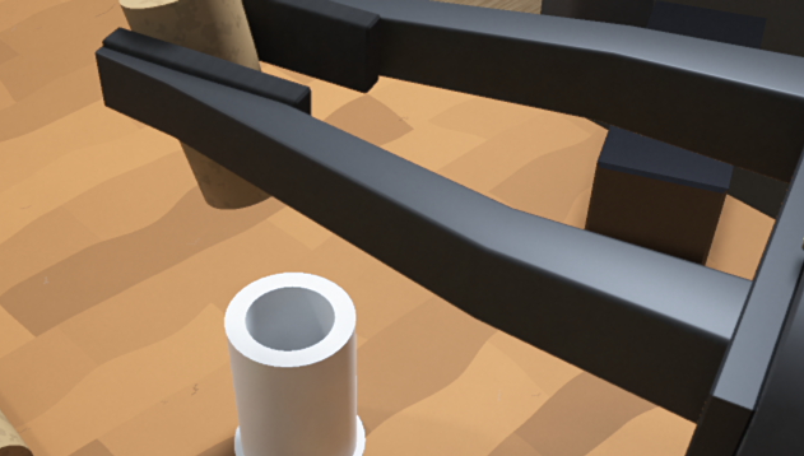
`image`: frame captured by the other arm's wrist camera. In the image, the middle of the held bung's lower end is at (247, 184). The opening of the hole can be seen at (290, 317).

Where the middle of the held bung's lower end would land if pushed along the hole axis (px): (260, 307)
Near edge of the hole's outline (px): (293, 351)
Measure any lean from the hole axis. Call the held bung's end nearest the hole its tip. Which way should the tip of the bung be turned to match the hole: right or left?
Left
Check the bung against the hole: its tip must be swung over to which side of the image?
Left
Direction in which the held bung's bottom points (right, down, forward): [0.26, 0.78, 0.58]
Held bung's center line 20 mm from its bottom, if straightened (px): (239, 106)
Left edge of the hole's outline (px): (244, 322)
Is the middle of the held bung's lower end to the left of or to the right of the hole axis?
Left
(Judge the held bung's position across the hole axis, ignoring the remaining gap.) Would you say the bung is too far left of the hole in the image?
Yes
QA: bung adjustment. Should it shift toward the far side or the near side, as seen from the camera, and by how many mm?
Near side, 4 mm
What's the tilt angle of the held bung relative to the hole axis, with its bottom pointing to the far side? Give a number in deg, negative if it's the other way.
-10
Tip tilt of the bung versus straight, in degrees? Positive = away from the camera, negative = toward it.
-10°
